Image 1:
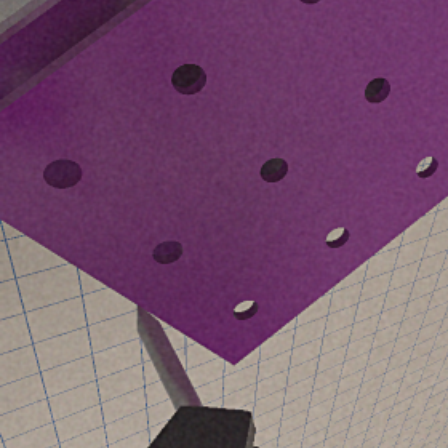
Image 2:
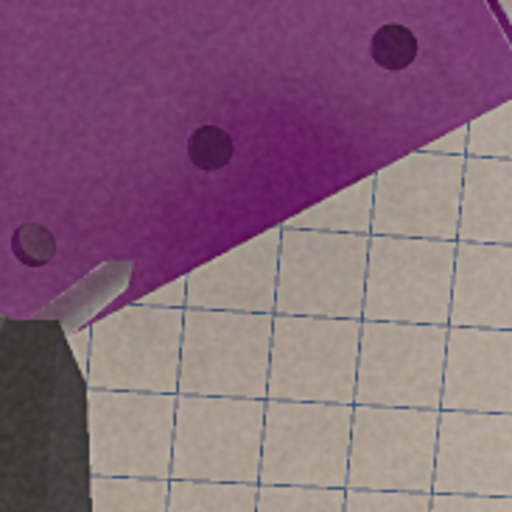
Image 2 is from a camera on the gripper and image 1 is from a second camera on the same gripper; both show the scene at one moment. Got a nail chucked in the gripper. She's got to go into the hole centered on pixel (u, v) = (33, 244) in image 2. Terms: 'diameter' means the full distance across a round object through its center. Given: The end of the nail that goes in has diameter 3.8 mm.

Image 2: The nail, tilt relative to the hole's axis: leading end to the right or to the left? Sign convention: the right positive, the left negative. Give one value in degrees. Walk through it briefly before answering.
Leading end at [131, 262]
10 mm back along its center line: [95, 290]
If it were straight, that would be at [100, 291]
The difference has a component of 4.5 px to the left
At about 9.65 px/mm, that's 4.5 / 9.65 = 0.5 mm
Its tail end leans asin(0.5 / 10) = 3° that way, so its leading end points to the right
So: 3
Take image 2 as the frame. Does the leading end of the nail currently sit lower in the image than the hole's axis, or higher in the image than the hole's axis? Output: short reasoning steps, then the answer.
Leading end at [131, 262], hole at [33, 244]
Gap along the axis ≈ 16.9 mm
Pushed straight in, it lands at [174, 220]
Its miss has a component of 26.4 px toward the top of the picture
Scale that way ≈ 7.84 px/mm
Offset = 26.4 / 7.84 = 3.4 mm
So: Higher
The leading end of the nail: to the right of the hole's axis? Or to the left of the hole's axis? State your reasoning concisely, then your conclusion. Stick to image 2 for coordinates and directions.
Leading end at [131, 262], hole at [33, 244]
Gap along the axis ≈ 16.9 mm
Pushed straight in, it lands at [174, 220]
Its miss has a component of 142.2 px to the right
Scale that way ≈ 8.03 px/mm
Offset = 142.2 / 8.03 = 17.7 mm
So: Right
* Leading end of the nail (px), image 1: [138, 306]
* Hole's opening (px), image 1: [63, 174]
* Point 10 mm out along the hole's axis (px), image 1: [78, 208]
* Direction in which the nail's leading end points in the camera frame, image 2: [0.09, -0.15, 0.98]
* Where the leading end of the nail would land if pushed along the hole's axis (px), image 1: [111, 248]
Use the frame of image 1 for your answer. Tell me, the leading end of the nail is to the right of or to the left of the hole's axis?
Right
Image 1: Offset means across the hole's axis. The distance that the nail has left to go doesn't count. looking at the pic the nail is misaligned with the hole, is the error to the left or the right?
to the right
